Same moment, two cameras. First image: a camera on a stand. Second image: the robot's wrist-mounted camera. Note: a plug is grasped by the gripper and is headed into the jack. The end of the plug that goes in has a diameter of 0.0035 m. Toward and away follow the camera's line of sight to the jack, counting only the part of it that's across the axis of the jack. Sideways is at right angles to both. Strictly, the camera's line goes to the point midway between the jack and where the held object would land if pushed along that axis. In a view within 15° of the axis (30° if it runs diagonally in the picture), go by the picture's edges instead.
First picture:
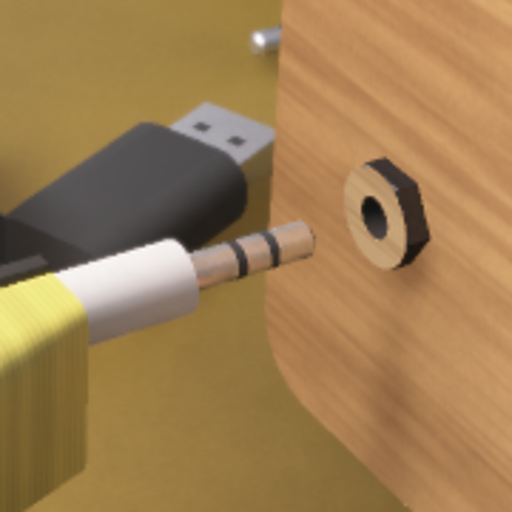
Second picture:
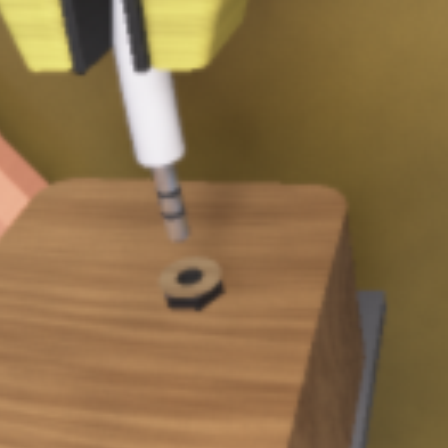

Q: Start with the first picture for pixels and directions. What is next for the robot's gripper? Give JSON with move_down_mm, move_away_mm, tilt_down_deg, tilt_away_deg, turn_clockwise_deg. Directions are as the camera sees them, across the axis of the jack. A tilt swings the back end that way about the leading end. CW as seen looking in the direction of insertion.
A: {"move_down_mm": 0.0, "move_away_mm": 0.0, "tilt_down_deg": 0, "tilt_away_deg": 0, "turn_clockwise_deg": 0}
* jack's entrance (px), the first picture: [374, 217]
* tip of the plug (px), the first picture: [308, 237]
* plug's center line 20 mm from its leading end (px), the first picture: [121, 294]
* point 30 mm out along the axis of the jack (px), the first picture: [96, 302]
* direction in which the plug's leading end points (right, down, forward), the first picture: [0.90, -0.21, 0.39]
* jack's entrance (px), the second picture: [189, 277]
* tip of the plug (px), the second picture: [179, 237]
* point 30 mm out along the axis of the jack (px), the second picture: [149, 95]
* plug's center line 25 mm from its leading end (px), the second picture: [146, 79]
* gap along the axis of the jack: 7 mm
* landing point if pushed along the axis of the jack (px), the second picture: [189, 277]
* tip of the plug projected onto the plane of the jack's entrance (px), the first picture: [374, 217]
